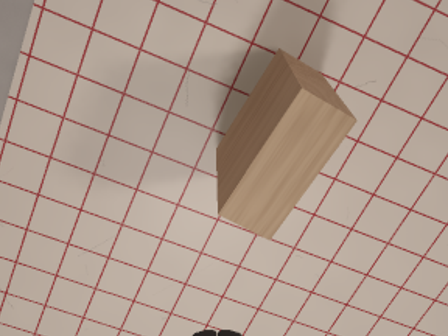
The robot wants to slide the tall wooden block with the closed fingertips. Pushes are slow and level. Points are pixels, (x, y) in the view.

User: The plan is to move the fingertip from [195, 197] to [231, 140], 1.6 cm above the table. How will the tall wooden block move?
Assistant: It slides, and turns clockwise by about 10° (seen from above).
